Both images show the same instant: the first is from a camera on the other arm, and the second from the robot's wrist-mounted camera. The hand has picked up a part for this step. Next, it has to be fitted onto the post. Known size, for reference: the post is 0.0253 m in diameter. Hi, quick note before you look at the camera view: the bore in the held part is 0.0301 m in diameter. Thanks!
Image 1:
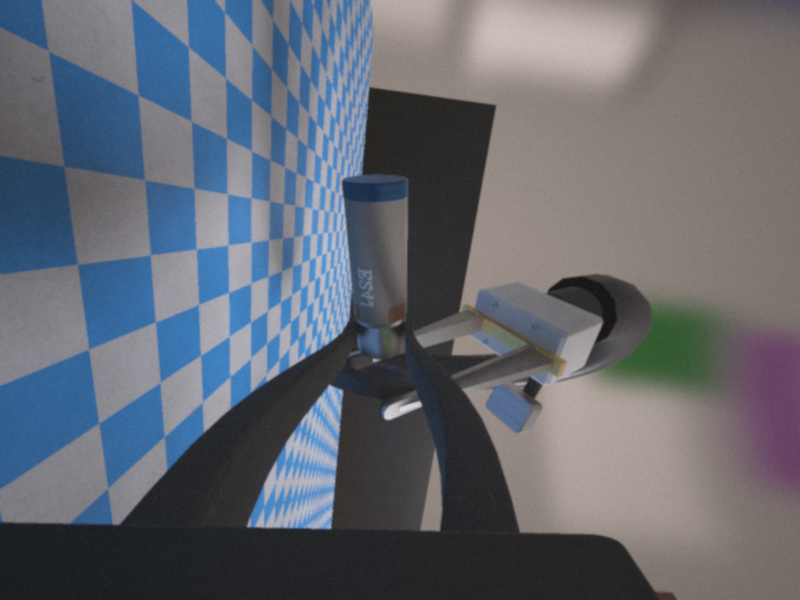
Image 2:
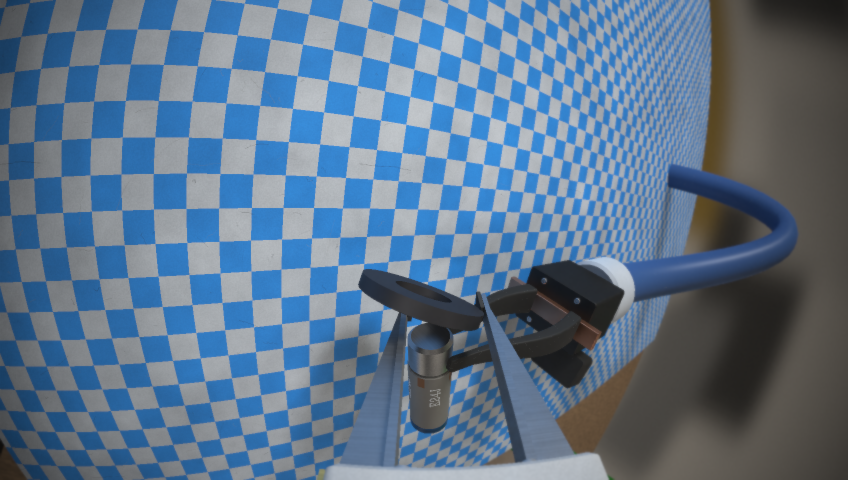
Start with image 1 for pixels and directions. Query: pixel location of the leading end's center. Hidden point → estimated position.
(377, 370)

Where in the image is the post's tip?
(382, 346)

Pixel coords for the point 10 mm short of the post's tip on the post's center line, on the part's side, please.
(382, 361)

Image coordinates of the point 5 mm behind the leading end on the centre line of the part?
(376, 379)

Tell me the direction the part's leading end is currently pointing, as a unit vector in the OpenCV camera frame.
[0.18, -0.98, 0.06]

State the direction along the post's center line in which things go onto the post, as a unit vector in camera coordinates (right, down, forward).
[-0.01, -0.88, -0.48]

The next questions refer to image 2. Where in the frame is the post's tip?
(430, 335)

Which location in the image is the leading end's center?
(418, 305)

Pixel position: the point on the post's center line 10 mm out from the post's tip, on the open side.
(430, 322)

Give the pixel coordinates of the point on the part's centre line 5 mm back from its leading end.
(422, 295)

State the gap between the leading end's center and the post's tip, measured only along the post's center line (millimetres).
21.4 mm

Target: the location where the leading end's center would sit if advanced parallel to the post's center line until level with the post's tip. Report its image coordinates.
(419, 335)

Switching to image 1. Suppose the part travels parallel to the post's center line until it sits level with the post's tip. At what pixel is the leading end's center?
(375, 341)

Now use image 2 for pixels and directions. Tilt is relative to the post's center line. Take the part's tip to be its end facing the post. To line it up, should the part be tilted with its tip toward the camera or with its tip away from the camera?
Tilt it 29° with its tip away from the camera.

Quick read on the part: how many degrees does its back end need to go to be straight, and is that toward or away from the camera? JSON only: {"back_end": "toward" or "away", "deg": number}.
{"back_end": "toward", "deg": 29}

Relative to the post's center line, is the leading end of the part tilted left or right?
left

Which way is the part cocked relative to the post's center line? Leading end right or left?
left

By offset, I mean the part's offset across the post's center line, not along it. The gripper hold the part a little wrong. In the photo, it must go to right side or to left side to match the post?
Right side
